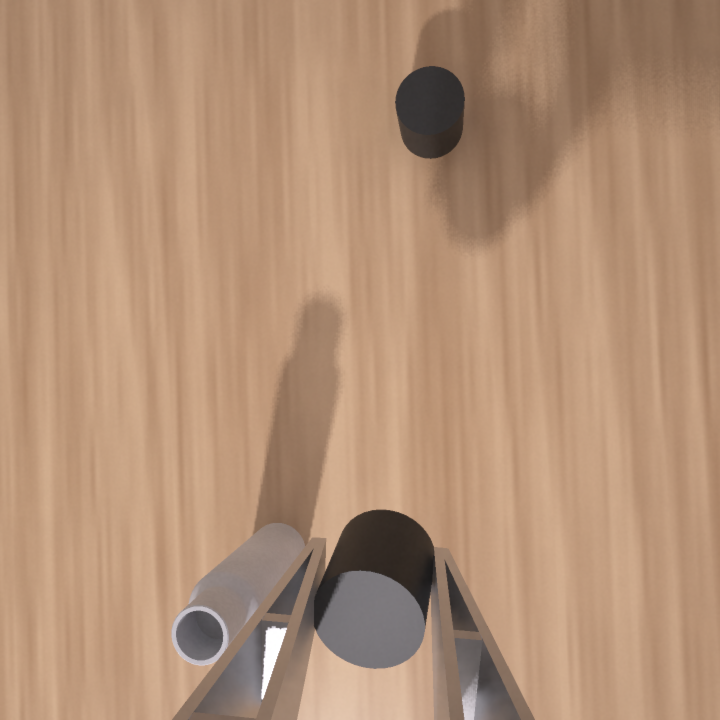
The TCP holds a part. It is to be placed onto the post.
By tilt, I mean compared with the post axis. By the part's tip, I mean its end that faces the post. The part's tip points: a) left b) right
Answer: b
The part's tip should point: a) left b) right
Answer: a
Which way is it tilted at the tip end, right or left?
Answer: right
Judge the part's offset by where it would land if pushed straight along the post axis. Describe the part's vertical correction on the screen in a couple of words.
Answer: Move it down
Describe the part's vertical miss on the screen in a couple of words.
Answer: Too far up
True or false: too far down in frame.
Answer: False
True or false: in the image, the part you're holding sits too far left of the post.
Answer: False
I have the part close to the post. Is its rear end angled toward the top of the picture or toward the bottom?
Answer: Bottom
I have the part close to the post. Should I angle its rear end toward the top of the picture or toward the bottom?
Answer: Top
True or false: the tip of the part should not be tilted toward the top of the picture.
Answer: True
